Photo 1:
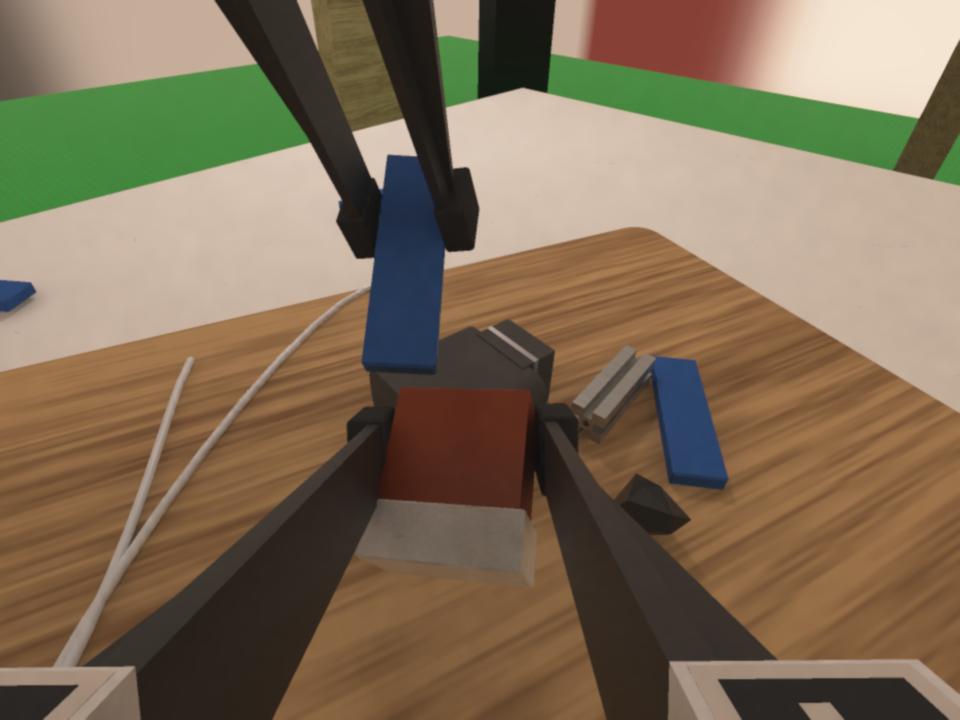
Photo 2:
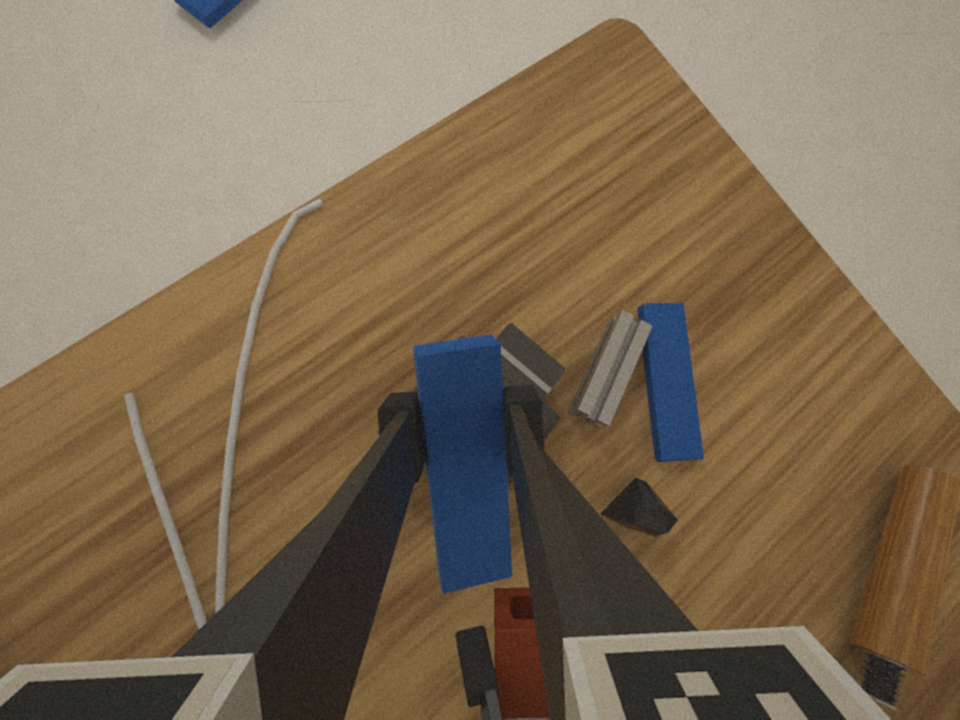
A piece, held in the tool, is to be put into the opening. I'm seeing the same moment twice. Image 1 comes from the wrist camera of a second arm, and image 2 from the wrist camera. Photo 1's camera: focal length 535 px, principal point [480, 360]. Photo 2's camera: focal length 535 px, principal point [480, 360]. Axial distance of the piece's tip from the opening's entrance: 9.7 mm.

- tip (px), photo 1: [399, 370]
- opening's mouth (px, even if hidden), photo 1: [471, 404]
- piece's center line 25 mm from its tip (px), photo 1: [407, 290]
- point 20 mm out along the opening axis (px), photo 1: [480, 339]
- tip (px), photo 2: [475, 579]
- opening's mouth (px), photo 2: [551, 606]
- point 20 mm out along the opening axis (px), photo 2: [552, 544]
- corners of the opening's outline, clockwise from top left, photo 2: [508, 595], [589, 595], [596, 618], [510, 619]
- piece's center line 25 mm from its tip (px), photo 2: [469, 507]
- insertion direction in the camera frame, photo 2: [0.01, 0.98, 0.20]
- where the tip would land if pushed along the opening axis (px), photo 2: [476, 608]
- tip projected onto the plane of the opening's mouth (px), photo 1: [392, 401]
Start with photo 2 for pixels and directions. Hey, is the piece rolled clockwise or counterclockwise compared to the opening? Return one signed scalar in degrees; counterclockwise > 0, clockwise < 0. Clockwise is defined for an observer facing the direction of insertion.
15
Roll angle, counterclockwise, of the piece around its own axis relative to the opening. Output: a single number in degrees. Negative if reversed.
15
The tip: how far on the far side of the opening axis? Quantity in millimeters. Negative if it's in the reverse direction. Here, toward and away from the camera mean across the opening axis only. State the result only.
-1.8
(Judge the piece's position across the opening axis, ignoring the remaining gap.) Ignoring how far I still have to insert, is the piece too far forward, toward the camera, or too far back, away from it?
It's too far forward.
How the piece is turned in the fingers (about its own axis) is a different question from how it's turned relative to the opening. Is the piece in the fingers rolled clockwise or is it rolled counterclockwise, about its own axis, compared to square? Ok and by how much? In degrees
counterclockwise, 14°
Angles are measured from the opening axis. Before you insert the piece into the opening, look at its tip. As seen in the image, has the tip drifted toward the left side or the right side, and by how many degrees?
The right side, 2 degrees
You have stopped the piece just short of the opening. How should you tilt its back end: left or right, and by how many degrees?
Right, 2°
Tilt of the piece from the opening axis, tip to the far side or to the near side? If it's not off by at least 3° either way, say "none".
far side
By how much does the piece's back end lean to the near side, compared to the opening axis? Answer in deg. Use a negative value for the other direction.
9
